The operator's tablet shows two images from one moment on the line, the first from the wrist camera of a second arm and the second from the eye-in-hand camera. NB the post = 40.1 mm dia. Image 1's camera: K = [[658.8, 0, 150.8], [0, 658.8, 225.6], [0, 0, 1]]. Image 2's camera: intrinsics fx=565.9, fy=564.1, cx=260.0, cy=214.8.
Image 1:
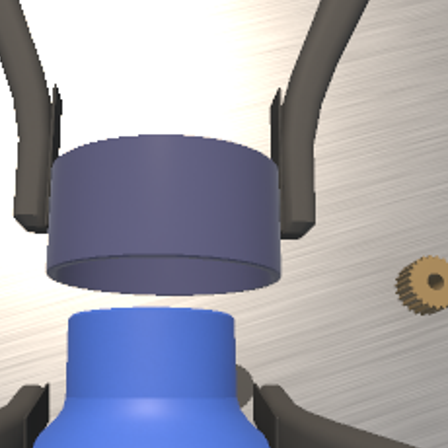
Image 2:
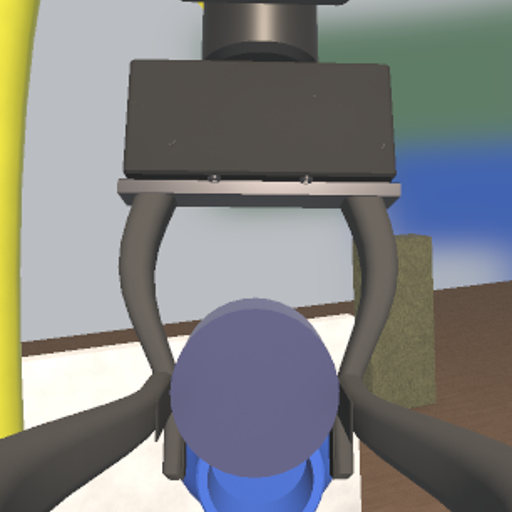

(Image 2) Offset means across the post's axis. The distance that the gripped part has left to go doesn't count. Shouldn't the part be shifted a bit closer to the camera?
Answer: No
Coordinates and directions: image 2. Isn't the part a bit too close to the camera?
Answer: Yes
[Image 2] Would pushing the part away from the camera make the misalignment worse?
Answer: No
